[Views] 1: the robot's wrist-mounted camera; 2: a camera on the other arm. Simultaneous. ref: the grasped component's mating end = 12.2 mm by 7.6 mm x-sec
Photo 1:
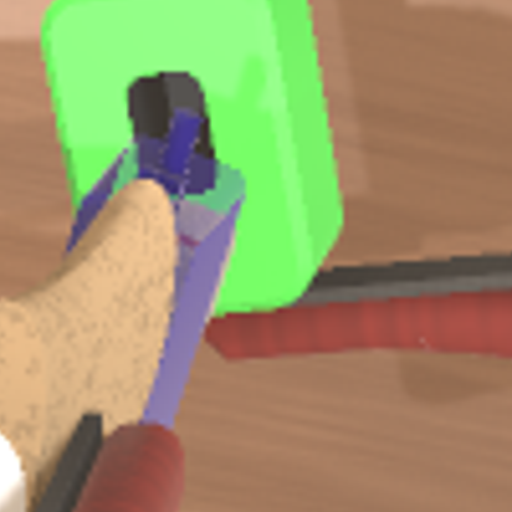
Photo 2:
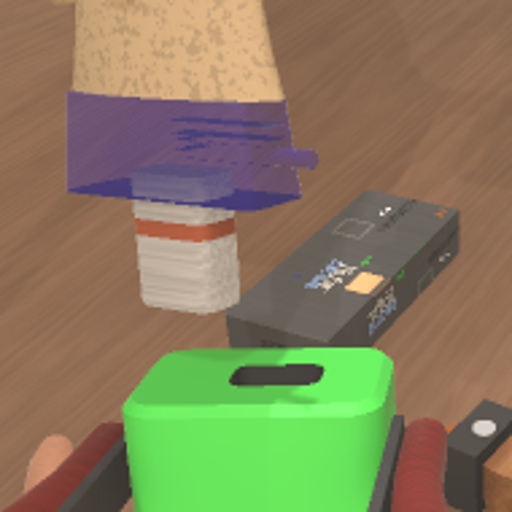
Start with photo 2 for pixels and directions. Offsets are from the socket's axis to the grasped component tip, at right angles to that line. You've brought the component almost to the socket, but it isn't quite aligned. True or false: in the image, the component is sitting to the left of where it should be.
True
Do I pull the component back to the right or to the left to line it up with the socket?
right
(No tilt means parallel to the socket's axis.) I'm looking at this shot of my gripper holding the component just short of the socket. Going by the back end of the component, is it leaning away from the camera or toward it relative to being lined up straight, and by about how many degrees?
Away from the camera, 2°
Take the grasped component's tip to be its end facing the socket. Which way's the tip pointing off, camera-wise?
Toward the camera.
